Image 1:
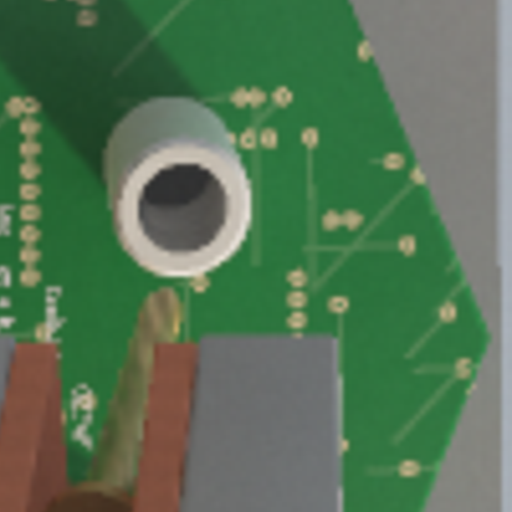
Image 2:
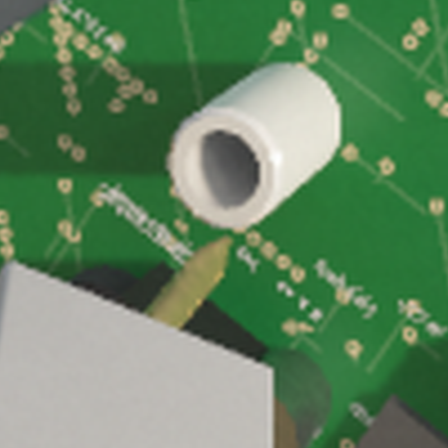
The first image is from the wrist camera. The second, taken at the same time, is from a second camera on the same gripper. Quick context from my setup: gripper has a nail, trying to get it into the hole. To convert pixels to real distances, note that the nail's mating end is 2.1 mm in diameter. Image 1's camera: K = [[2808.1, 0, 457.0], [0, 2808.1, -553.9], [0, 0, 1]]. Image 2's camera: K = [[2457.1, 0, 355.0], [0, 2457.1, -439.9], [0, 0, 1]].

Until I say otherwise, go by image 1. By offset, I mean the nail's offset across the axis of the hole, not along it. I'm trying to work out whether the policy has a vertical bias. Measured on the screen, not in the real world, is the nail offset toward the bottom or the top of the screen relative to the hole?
Bottom
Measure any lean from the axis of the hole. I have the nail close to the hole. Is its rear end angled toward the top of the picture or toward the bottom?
Bottom
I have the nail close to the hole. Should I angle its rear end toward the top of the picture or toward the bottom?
Top
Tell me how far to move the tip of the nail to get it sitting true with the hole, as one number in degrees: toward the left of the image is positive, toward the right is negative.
9°
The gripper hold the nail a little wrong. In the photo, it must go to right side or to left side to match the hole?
Right side
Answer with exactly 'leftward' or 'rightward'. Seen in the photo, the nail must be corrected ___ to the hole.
rightward
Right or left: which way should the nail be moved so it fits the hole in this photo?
right
